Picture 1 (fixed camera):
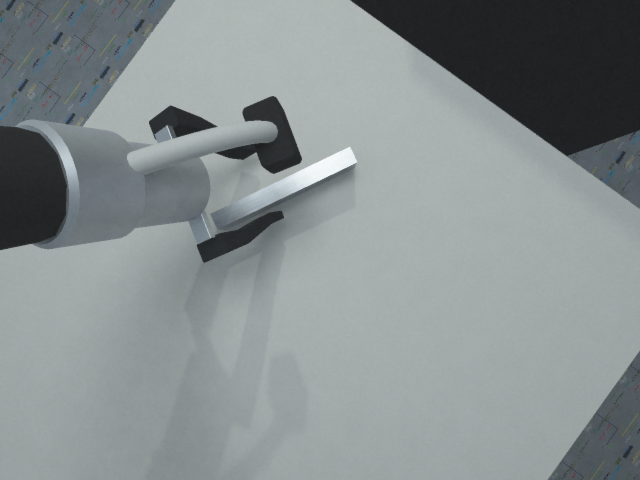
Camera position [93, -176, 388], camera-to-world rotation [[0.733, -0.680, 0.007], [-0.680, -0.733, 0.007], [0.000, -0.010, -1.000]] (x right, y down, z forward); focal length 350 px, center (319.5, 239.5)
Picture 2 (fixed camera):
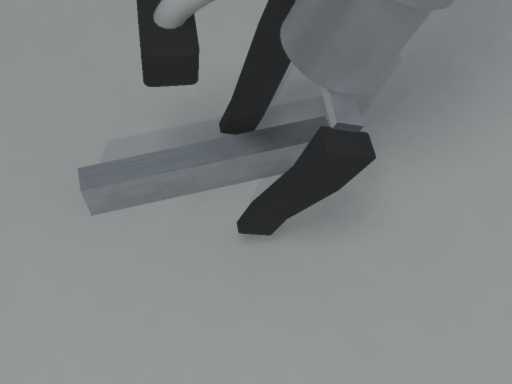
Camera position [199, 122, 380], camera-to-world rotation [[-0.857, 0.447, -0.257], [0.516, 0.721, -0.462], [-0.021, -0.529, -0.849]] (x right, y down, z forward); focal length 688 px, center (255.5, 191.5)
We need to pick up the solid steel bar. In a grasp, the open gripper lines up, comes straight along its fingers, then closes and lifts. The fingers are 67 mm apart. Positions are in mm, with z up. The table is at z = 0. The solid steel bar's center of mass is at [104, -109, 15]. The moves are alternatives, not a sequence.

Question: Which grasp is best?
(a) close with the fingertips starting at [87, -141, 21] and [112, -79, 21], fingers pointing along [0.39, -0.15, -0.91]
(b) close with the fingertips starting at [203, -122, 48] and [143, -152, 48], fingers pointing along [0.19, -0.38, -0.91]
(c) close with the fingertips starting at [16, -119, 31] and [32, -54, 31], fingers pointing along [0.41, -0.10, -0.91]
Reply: (a)
